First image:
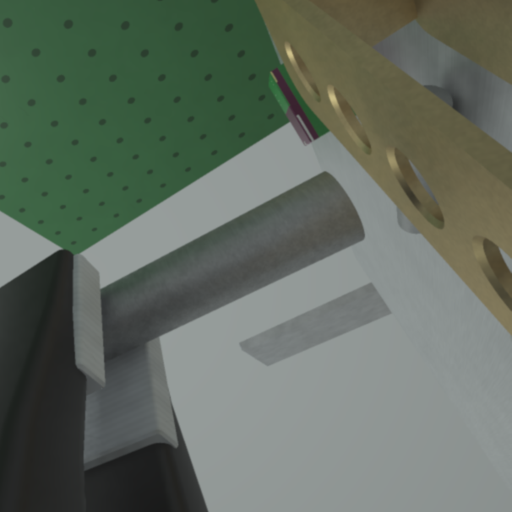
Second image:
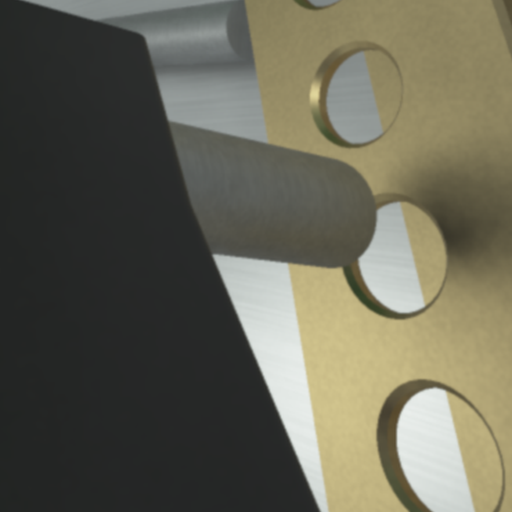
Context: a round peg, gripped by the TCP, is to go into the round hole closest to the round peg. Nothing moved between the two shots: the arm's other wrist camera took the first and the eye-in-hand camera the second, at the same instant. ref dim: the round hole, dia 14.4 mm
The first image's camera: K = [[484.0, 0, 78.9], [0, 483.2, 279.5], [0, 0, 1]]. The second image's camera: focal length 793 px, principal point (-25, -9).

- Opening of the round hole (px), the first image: (414, 187)
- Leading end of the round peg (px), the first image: (342, 205)
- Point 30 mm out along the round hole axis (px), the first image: (246, 273)
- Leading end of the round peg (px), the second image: (326, 212)
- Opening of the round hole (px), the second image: (390, 254)
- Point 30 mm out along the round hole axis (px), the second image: (215, 222)
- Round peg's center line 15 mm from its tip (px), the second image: (249, 198)
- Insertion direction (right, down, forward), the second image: [0.89, 0.25, 0.38]
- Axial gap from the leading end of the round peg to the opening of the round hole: 10 mm
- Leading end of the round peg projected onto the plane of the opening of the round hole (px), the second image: (378, 222)
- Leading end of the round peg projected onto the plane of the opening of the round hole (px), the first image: (400, 175)
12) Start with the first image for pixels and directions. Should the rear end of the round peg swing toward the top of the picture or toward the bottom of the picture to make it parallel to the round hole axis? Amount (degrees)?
1° down
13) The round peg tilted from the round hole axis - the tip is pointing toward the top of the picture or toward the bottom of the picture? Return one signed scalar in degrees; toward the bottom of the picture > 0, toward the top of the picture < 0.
+1
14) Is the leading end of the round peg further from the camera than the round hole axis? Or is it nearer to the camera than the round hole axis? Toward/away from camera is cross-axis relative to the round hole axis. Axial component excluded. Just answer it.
Further
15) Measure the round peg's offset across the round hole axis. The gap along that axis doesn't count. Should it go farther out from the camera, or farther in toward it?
Farther in toward the camera, 3 mm.
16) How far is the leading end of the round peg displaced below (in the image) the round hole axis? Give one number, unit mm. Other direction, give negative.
-3
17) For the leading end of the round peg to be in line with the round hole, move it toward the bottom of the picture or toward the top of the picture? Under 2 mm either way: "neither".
Down
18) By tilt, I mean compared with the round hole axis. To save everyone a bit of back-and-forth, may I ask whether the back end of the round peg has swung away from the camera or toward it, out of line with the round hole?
Toward
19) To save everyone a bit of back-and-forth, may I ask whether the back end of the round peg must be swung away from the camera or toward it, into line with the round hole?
Away
